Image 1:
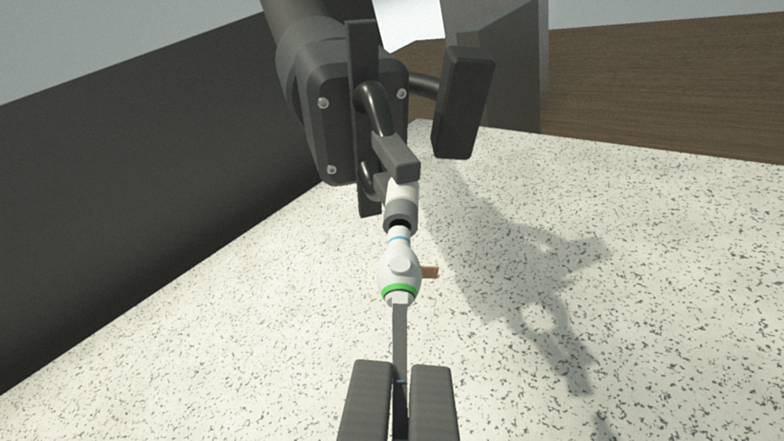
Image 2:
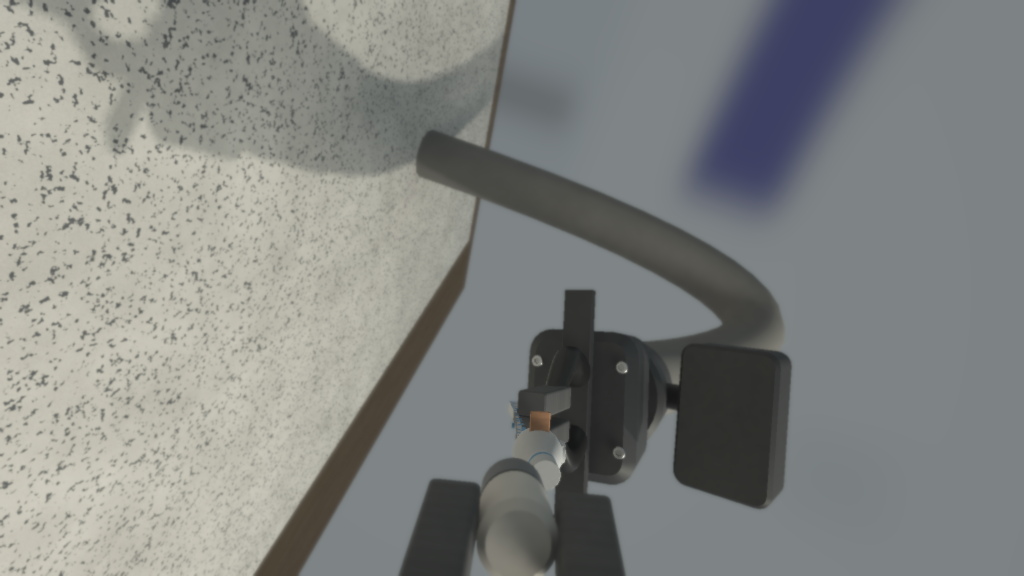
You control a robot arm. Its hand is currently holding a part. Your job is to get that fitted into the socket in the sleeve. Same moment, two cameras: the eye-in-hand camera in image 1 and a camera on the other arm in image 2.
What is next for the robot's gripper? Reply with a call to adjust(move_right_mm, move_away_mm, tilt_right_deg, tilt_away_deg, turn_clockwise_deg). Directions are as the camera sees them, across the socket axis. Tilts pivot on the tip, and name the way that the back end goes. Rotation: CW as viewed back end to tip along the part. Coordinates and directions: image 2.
adjust(-7.2, -2.2, 0, 4, 0)
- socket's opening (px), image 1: [400, 226]
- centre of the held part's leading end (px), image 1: [399, 233]
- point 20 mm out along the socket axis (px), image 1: [396, 273]
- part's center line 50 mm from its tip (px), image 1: [399, 414]
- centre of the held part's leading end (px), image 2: [545, 475]
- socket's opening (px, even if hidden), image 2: [512, 489]
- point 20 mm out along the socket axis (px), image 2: [509, 462]
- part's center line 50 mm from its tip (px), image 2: [525, 419]
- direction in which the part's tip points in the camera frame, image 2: [0.05, -0.04, -1.00]
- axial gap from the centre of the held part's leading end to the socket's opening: 11 mm
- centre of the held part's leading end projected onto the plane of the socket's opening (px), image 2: [551, 491]
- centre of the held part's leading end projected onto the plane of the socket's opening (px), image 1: [401, 210]
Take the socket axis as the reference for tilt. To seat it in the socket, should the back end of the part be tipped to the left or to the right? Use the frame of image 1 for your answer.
left
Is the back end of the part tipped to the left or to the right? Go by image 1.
right
